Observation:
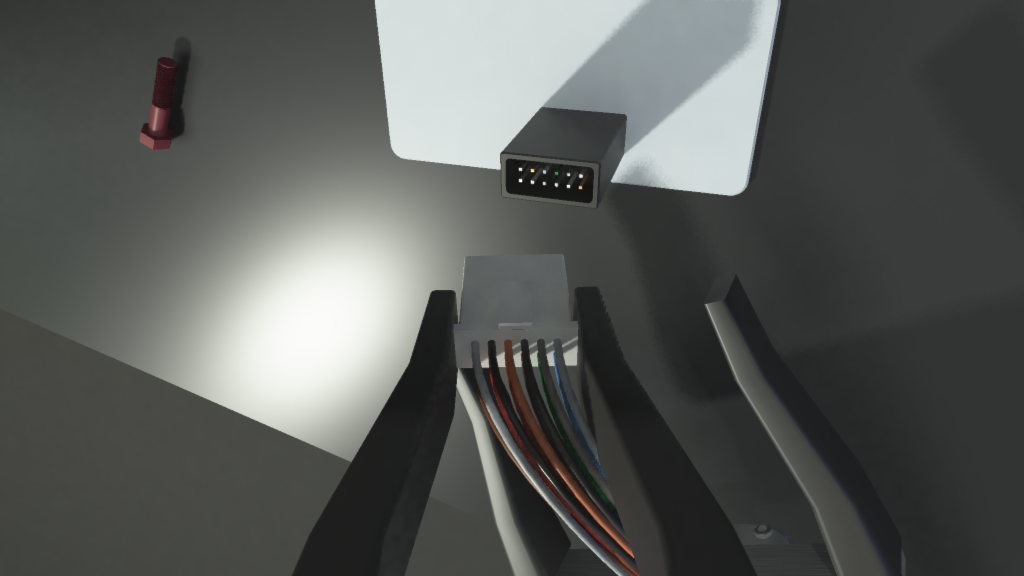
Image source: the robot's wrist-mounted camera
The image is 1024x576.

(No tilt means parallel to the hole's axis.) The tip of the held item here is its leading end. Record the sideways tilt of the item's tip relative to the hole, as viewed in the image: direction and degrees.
Left, 18°
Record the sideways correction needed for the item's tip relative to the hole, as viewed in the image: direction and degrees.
Right, 18°
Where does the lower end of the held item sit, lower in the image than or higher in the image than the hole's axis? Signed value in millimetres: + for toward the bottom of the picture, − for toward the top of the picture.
8.9
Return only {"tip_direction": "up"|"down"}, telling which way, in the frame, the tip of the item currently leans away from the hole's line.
{"tip_direction": "up"}
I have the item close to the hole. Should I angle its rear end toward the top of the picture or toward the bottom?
Top
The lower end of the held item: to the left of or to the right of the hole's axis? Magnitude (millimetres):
Right, 0.4 mm
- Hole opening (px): [548, 180]
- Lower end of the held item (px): [514, 270]
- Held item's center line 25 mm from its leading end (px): [516, 346]
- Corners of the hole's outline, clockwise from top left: [505, 158], [594, 167], [592, 203], [505, 193]
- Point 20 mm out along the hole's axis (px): [524, 216]
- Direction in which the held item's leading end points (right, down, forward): [-0.01, -0.58, 0.81]
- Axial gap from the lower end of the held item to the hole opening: 28.2 mm
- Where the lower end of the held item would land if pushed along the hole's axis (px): [549, 214]
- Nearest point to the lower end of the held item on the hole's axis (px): [512, 234]
